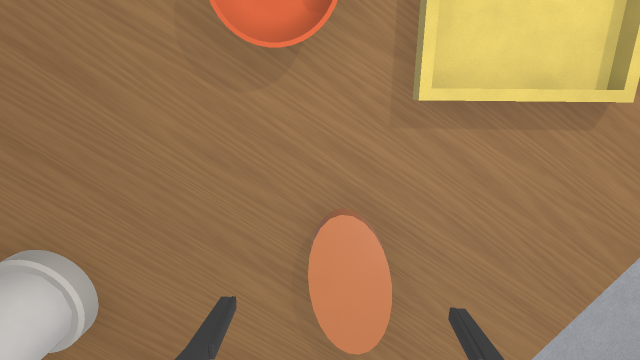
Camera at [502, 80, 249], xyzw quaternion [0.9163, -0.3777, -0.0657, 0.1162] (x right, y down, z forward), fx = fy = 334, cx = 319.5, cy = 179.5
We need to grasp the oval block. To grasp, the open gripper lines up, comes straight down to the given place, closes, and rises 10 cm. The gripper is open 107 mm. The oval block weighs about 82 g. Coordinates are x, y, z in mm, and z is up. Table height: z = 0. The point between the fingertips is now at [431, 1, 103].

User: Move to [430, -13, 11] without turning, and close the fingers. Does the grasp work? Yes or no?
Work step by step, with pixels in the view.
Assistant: Open fingertips: [281, 242] and [419, 248]
Their height above the table: 11 mm
Way in: clear.
The fingers overlap it by 3 mm from their tips.
Width at the pads: 55 mm
Once gripped, the pads press on it about 15° from head-on.
Weight: about 82 g
Center of mass: [349, 284], 37 mm horizontally from the middle of where it's gripped
The pads can hold that.
Answer: Yes

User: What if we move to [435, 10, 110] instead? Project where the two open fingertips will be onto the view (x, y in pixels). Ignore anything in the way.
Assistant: [221, 295] and [446, 306]

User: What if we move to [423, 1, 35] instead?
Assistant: [254, 250] and [406, 257]

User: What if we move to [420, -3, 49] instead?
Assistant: [252, 267] and [412, 274]

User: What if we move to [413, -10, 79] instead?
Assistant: [240, 307] and [421, 316]

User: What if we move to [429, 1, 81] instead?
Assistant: [244, 281] and [432, 290]

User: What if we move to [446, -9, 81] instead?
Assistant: [276, 274] and [467, 283]

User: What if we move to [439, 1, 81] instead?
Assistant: [255, 271] and [446, 280]
